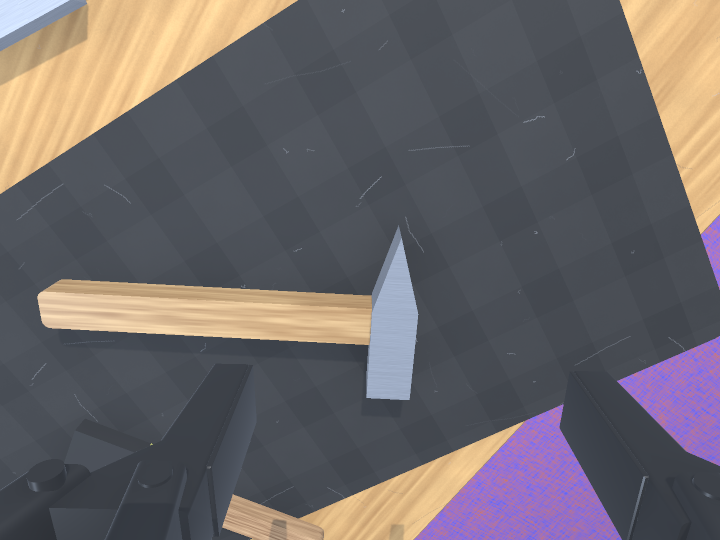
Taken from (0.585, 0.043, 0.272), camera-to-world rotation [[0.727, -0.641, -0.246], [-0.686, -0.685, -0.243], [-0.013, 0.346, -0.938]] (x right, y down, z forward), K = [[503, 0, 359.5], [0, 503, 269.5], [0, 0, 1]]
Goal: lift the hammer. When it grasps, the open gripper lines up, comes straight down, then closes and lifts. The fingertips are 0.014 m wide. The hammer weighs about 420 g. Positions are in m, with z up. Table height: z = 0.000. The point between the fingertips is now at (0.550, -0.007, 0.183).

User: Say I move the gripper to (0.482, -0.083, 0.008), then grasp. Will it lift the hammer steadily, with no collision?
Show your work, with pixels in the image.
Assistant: Open fingertips: (333, 370) and (439, 372)
Their height above the table: 0.008 m
Way in: clear.
The fingers overlap it by 0.017 m from their tips.
Width at the pads: 0.024 m
Once gripped, the pads press on it head-on.
Weight: about 420 g
Center of mass: (371, 326), 0.034 m horizontally from the middle of where it's gripped
The pads can hold that.
Answer: Yes

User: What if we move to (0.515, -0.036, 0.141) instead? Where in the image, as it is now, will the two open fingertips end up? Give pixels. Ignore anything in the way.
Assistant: (274, 438) and (476, 443)

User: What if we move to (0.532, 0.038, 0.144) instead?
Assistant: (116, 243) and (355, 248)

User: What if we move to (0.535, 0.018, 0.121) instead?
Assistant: (206, 258) and (406, 262)

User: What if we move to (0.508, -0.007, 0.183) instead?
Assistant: (131, 503) and (411, 509)
